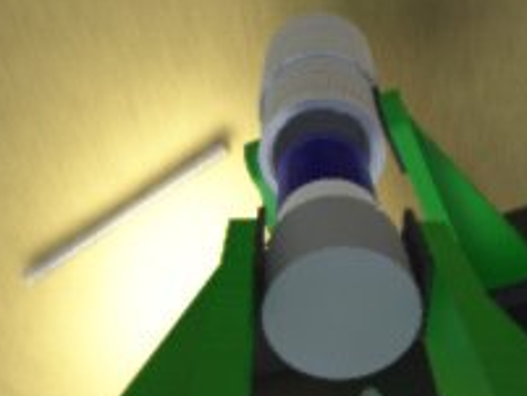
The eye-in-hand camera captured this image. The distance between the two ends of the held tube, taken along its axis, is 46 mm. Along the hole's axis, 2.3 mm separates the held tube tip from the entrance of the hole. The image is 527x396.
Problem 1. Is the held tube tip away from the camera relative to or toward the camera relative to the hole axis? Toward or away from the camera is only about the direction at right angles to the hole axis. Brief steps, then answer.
Tip at (322, 170), hole at (321, 156)
Gap along the axis ≈ 2.3 mm
Pushed straight in, it lands at (322, 165)
Its miss has a component of 8.1 px away from the camera
Scale that way ≈ 4.6 px/mm
Offset = 8.1 / 4.6 = 1.8 mm
Answer: away

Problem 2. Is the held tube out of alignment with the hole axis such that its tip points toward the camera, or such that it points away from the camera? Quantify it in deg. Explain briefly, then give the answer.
If it were straight, the held tube would be seen about 29° from end-on
It's seen about 24° from end-on
Its rear end leans 29 - 24 = 5° toward the camera, so its tip points away from the camera
Answer: 5° away

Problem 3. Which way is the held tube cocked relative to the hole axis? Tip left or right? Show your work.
Tip at (322, 170)
30 mm back along its center line: (333, 251)
If it were straight, that would be at (326, 266)
The difference has a component of 7.5 px right
At about 6.65 px/mm, that's 7.5 / 6.65 = 1.1 mm
Its rear end leans asin(1.1 / 30) = 2° that way, so its tip points left
Answer: left

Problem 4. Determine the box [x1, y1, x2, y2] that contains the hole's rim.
[272, 111, 371, 199]

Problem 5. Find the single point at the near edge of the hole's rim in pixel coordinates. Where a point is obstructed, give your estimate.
(319, 111)

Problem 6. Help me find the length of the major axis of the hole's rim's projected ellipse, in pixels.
100

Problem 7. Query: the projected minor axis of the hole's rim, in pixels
88

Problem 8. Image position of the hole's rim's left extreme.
(272, 159)

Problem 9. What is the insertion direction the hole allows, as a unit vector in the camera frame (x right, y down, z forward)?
[0.03, -0.50, 0.87]

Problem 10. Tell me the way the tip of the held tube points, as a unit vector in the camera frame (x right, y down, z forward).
[0.00, -0.42, 0.91]
